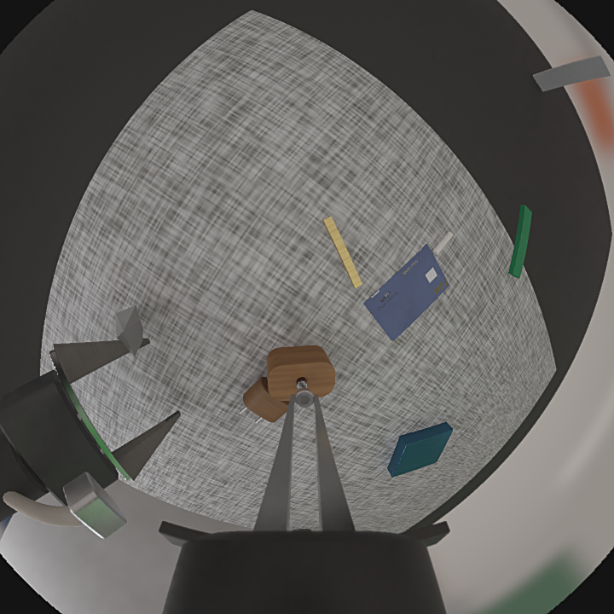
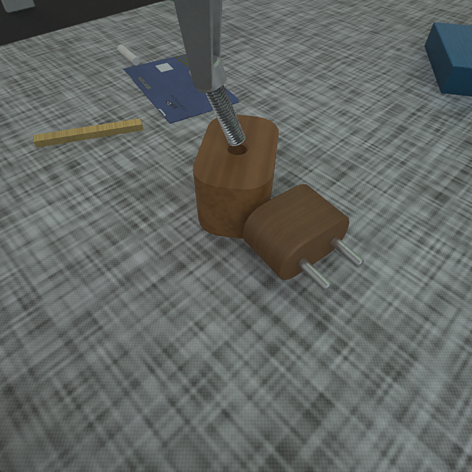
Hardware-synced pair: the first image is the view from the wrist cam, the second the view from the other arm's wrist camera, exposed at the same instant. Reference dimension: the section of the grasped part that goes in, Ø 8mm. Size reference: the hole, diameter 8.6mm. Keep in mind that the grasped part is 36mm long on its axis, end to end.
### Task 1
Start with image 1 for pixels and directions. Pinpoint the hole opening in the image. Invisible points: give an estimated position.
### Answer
x=302, y=382
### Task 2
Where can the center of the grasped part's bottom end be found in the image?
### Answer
x=301, y=385
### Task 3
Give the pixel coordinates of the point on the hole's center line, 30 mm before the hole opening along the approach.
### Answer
x=309, y=405
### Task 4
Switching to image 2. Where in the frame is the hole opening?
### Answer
x=237, y=147
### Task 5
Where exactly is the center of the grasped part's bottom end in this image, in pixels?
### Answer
x=237, y=140
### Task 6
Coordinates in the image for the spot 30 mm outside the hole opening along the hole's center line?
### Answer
x=238, y=83
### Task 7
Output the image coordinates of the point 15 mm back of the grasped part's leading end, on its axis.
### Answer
x=224, y=112
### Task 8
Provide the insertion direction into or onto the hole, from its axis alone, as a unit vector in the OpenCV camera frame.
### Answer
[-0.02, 0.63, 0.77]
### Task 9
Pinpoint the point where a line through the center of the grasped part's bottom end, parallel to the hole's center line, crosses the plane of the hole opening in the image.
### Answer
x=237, y=149
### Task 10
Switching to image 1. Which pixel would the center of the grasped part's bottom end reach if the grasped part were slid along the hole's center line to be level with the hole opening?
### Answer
x=300, y=382
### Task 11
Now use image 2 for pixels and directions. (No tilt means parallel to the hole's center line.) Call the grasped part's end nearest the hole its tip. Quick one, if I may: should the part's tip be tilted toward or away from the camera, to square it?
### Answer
Toward
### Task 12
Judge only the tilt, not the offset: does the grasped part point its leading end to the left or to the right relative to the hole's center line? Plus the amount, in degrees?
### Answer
20° right
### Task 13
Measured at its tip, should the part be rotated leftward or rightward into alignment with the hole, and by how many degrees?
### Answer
Leftward, 20°
